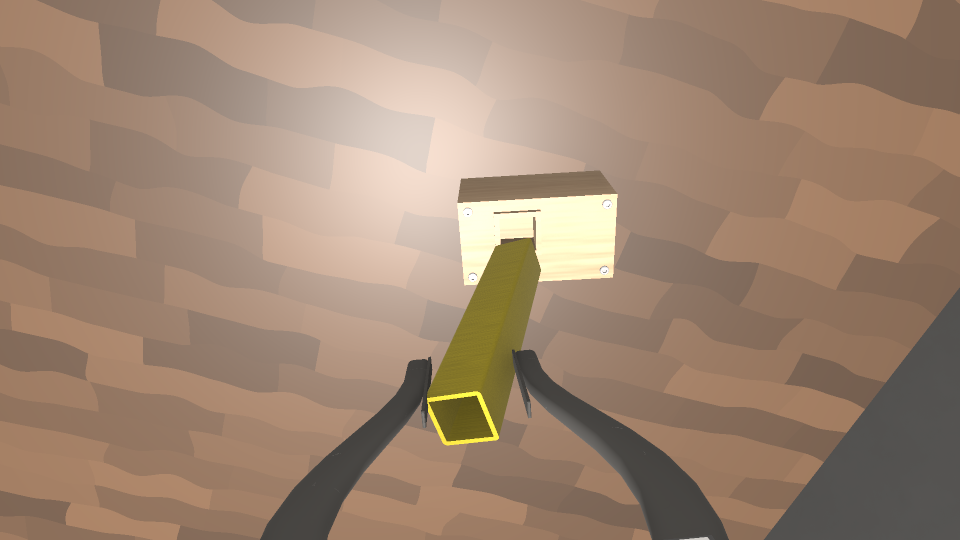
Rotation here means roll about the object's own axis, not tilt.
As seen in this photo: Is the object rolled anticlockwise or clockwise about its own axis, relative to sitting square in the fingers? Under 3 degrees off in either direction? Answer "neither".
anticlockwise
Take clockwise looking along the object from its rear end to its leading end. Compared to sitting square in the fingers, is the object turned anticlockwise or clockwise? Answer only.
anticlockwise
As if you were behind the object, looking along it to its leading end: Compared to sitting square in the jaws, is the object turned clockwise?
no
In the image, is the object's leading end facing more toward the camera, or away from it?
away
